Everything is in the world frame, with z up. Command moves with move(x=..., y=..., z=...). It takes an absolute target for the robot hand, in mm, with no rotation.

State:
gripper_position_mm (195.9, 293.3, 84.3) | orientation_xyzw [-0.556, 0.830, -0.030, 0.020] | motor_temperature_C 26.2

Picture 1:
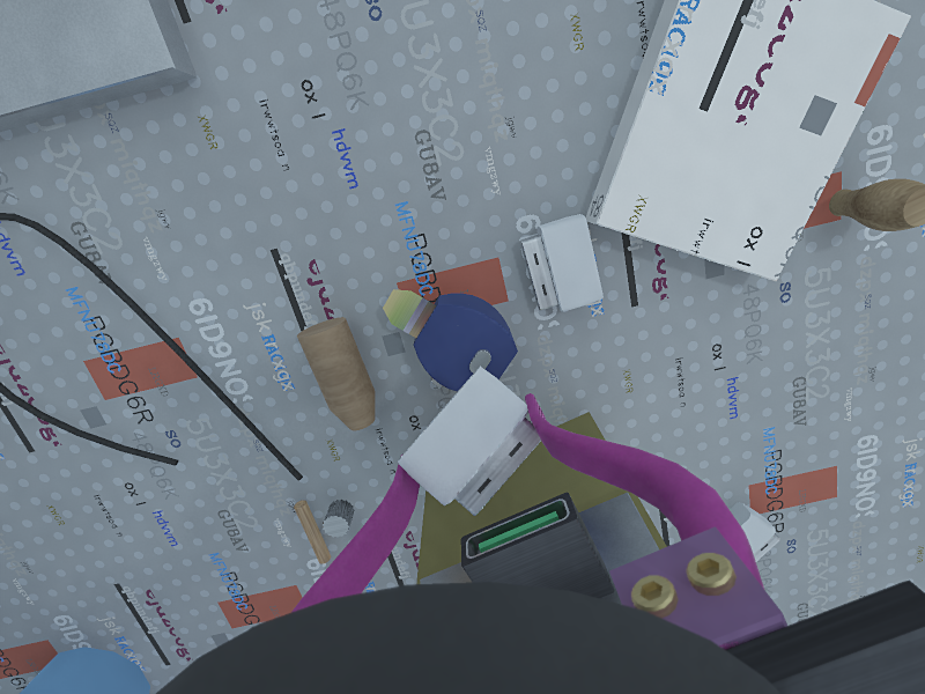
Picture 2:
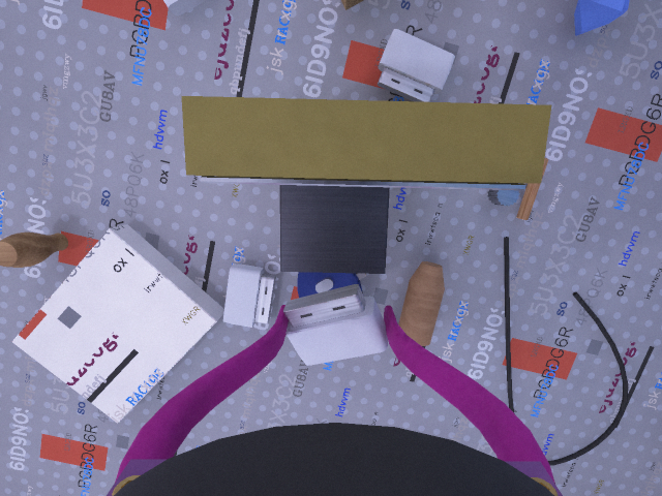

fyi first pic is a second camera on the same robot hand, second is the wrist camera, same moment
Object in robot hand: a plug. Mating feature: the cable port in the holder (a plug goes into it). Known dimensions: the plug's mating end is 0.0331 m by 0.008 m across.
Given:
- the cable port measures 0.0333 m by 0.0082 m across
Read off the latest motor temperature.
26.2 C

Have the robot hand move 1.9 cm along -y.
move(x=195.9, y=274.3, z=84.3)
